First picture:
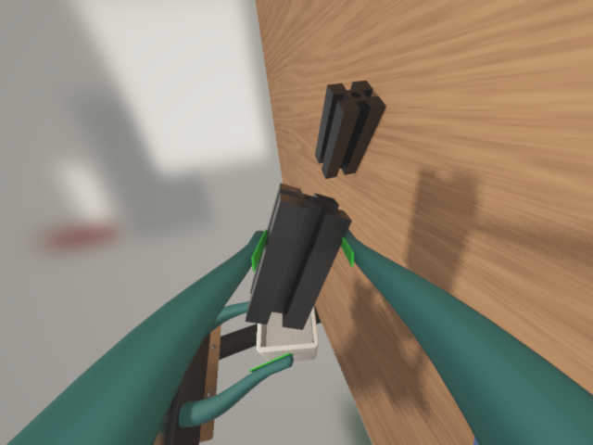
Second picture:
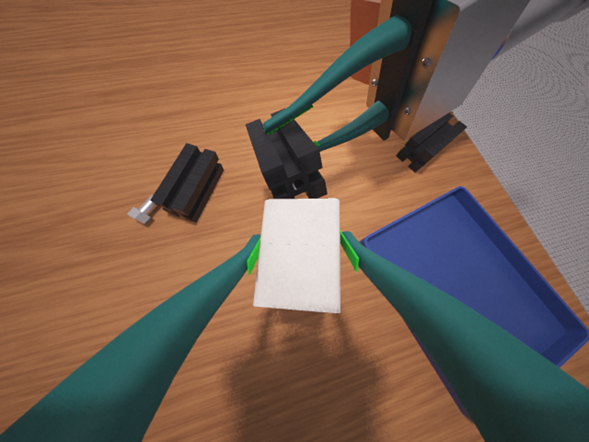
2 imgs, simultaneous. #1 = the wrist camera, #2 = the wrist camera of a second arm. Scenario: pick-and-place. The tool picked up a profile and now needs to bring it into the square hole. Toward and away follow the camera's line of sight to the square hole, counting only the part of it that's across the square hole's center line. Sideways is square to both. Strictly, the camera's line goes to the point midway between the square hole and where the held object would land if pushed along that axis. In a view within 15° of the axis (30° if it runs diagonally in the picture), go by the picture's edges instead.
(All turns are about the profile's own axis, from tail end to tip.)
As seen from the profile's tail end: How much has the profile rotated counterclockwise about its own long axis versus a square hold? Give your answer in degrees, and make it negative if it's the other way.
4.9
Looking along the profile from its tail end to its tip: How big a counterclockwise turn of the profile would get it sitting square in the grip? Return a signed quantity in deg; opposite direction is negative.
-4.9
